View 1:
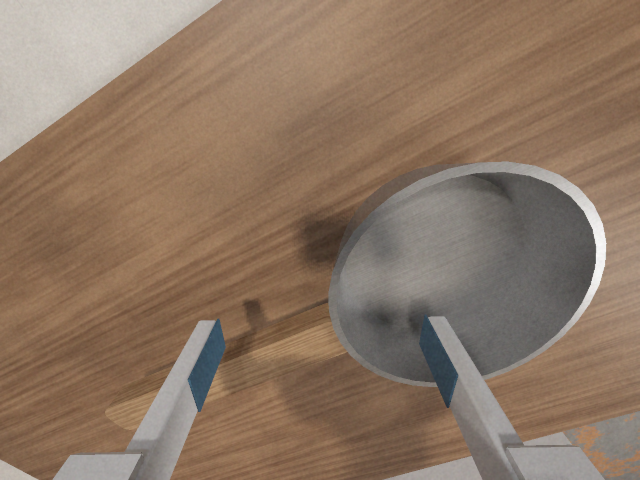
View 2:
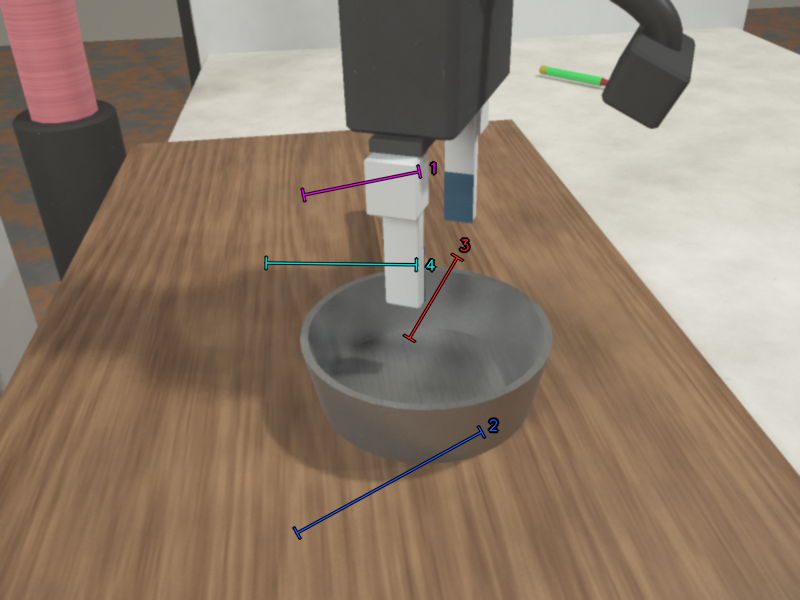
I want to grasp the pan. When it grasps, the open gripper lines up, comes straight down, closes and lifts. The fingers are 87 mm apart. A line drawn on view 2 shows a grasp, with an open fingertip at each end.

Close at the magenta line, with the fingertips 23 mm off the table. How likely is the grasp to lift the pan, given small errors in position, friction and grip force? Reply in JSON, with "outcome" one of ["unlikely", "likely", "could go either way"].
{"outcome": "unlikely"}
